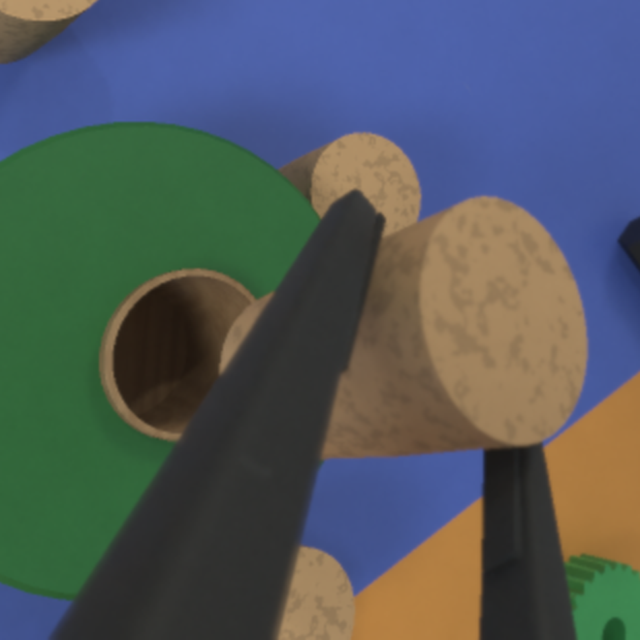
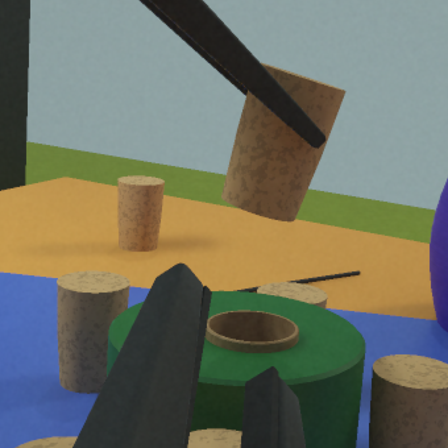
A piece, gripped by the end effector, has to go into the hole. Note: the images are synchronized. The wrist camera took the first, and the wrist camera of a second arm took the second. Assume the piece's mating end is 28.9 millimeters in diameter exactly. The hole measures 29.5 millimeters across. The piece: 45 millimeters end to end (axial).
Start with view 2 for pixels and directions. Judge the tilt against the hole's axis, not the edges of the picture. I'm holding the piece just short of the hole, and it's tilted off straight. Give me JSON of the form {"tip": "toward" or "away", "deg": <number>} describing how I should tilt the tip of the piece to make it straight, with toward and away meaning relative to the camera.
{"tip": "away", "deg": 3}
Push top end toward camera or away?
toward
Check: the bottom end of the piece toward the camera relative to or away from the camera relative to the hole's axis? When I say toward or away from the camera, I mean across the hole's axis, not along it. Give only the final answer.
Toward
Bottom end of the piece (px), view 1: [293, 373]
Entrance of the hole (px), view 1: [193, 353]
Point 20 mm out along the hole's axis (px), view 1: [234, 353]
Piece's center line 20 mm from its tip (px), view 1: [377, 350]
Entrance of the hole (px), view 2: [252, 325]
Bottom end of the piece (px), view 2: [258, 208]
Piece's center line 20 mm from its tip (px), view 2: [276, 150]
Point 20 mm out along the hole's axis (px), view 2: [256, 269]
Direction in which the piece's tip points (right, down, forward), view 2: [-0.31, 0.94, 0.12]
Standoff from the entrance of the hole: 41.7 mm
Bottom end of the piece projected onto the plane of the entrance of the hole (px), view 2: [249, 328]
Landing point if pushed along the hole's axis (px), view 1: [196, 368]
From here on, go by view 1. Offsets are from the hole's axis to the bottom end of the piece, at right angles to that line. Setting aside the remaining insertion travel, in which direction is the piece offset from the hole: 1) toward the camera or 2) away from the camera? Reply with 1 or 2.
2
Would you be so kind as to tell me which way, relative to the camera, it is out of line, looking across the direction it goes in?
Away from the camera
